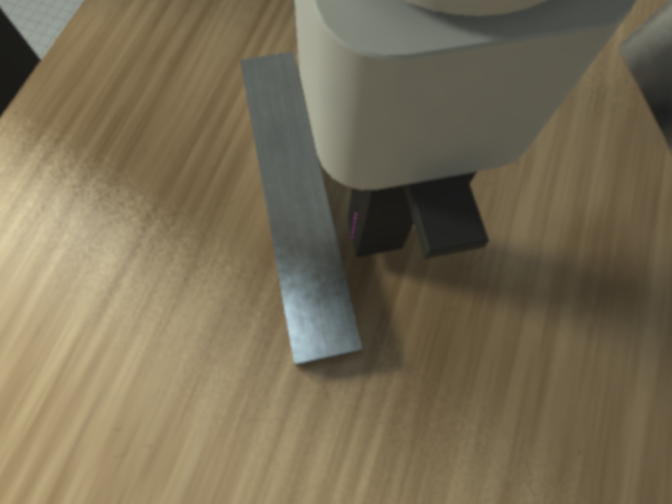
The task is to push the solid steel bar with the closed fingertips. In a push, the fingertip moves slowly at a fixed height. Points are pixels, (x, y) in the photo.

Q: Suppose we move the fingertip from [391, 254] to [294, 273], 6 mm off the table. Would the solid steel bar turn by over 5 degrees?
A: Yes.
